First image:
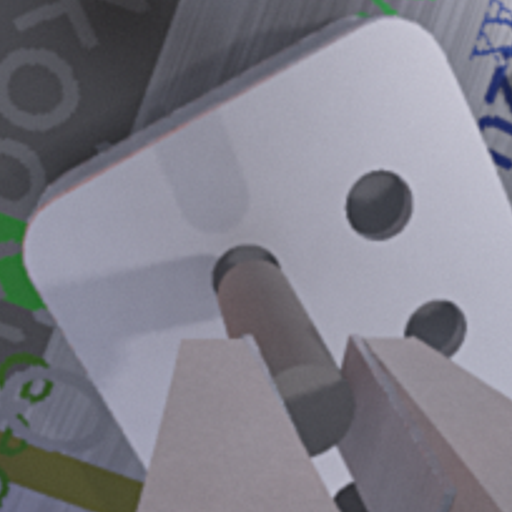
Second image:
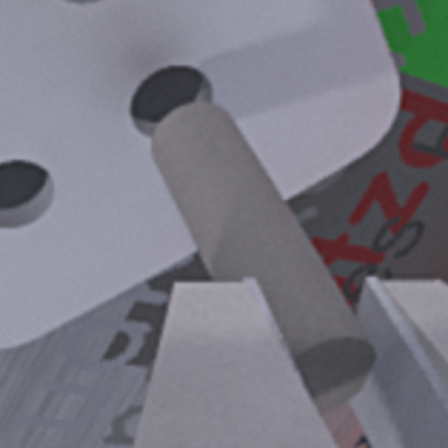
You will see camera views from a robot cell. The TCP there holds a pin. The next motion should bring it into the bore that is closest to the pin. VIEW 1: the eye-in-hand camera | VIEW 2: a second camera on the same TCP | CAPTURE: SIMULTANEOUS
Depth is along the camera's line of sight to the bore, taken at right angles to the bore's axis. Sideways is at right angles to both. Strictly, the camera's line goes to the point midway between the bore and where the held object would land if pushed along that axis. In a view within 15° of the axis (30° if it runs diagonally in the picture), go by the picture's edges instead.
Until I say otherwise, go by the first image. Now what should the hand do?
It's lined up and straight, so guide it straight in.
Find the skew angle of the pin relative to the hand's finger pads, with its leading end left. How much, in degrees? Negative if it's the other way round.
-8
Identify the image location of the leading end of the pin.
[254, 295]
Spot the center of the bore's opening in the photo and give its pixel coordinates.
[247, 279]
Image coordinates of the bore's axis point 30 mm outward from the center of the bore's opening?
[276, 347]
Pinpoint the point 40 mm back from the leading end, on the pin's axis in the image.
[302, 407]
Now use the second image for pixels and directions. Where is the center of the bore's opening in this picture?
[172, 103]
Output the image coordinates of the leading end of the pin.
[193, 140]
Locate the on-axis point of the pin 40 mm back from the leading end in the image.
[318, 369]
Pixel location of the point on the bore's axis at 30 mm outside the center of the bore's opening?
[253, 246]
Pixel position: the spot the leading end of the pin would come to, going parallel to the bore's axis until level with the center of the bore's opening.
[172, 103]
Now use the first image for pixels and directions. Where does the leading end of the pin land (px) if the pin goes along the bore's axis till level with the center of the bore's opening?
[246, 278]
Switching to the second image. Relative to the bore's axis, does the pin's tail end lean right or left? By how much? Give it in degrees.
0°
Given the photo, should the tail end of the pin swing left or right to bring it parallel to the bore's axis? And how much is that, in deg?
0°
